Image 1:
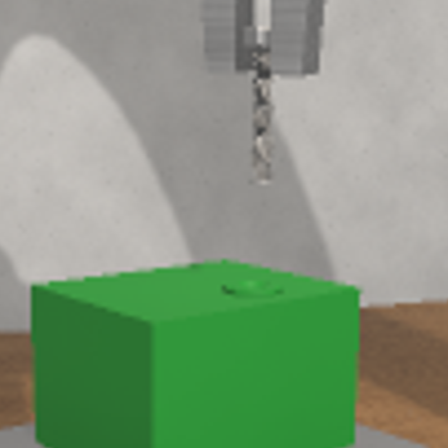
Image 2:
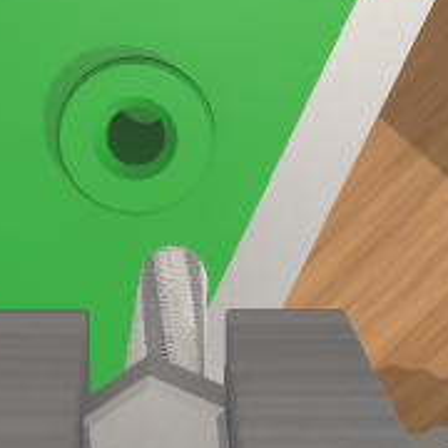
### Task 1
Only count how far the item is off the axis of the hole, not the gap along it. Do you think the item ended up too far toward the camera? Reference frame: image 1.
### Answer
Yes
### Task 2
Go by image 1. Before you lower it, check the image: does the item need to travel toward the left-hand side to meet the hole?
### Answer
Yes
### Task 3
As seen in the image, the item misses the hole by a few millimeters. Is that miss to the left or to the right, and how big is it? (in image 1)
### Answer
To the right, 1.6 mm
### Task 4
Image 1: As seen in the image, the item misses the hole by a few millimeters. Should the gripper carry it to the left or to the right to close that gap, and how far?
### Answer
To the left, 1.6 mm
